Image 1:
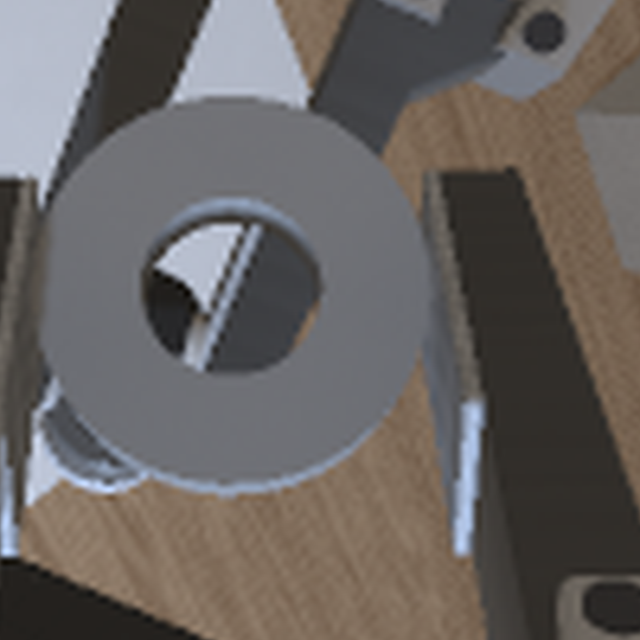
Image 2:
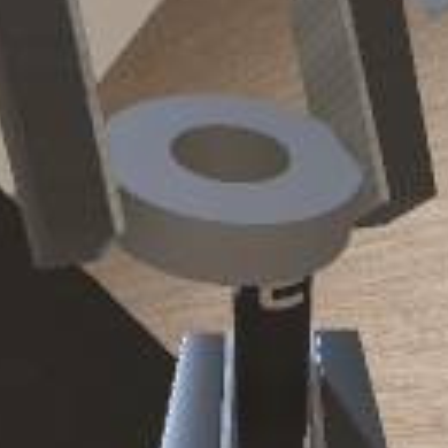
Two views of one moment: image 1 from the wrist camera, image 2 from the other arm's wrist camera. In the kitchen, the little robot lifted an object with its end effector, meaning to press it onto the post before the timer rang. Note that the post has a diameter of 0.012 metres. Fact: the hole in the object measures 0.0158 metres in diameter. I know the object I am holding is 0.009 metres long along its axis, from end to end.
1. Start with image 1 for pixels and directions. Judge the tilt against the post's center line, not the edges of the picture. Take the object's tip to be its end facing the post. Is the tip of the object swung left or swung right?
It's swung right.

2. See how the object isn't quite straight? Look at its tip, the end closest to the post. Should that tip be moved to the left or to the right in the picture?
Left

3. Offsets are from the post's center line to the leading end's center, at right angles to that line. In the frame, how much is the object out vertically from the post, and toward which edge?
1.0 mm, toward the top edge

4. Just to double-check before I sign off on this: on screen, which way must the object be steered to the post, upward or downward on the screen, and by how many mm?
Downward, 1.0 mm

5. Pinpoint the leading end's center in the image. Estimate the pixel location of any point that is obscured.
(231, 306)

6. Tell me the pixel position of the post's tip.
(145, 325)

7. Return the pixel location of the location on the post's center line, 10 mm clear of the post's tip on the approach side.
(153, 305)

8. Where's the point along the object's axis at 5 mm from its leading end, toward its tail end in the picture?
(231, 295)

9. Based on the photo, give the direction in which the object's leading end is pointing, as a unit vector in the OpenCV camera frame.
[0.02, 0.19, 0.98]

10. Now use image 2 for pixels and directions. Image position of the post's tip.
(273, 228)

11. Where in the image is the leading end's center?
(224, 213)

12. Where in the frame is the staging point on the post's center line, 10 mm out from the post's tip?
(273, 165)

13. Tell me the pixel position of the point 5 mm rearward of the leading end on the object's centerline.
(228, 180)

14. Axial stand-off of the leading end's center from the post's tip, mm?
4.9 mm

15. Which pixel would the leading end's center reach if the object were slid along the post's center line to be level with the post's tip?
(225, 243)

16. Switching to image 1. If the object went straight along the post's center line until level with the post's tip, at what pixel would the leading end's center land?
(225, 316)
